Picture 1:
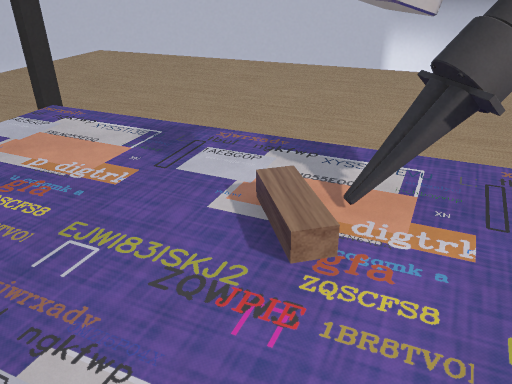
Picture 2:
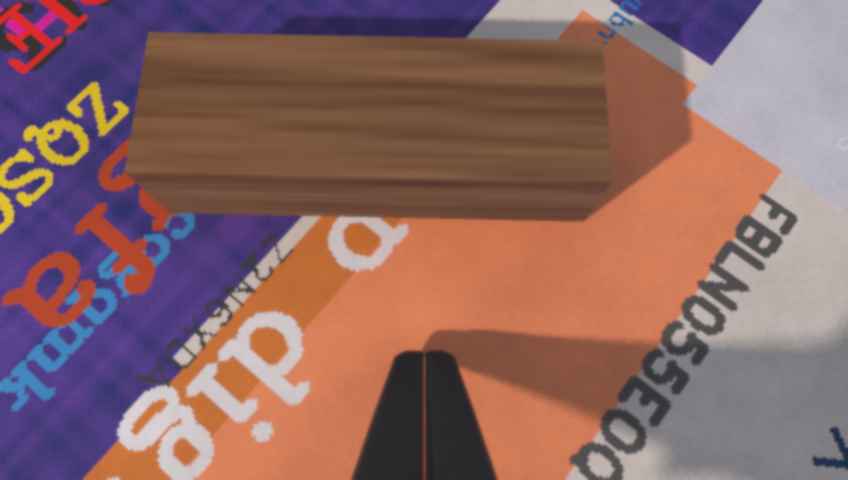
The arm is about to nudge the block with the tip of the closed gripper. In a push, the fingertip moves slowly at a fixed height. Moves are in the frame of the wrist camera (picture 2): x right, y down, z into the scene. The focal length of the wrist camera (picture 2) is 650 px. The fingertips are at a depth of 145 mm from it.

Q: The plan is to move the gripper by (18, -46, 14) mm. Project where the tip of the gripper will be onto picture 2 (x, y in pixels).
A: (497, 158)

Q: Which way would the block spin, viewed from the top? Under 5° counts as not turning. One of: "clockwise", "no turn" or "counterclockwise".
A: counterclockwise

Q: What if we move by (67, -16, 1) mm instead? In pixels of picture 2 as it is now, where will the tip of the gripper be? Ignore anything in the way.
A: (723, 285)
